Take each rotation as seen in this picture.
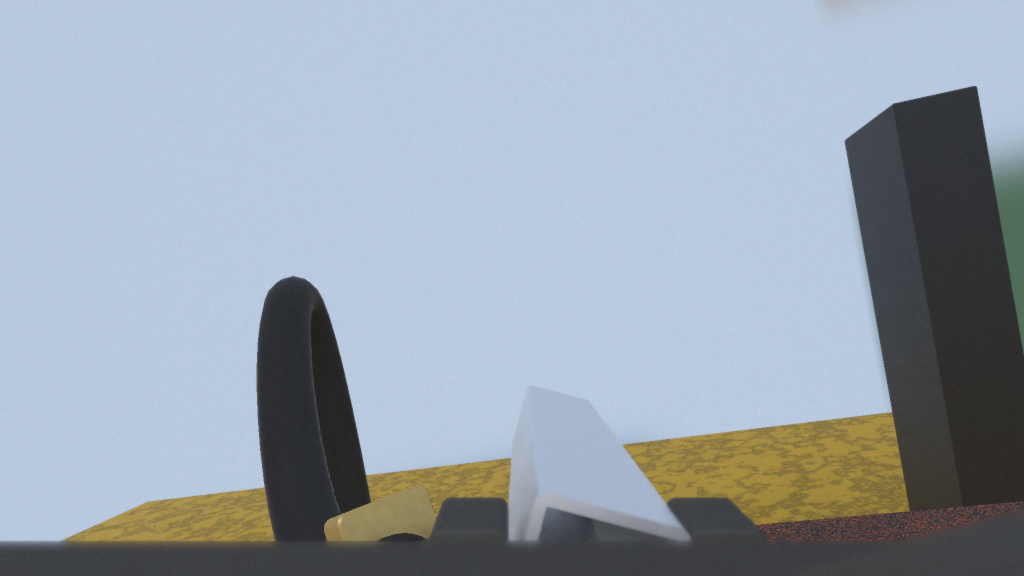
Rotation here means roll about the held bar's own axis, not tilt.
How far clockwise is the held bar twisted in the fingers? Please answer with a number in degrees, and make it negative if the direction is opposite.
+14.6
